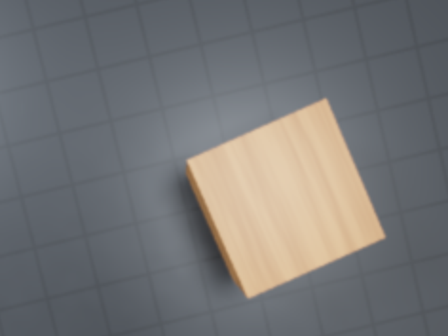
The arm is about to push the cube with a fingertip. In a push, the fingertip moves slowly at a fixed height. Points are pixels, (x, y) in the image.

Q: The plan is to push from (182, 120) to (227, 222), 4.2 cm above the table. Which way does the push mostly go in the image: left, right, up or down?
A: down

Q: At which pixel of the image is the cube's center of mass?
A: (273, 201)

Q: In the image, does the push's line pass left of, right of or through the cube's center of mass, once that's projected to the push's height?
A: Left of it

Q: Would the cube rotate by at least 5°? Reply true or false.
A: true
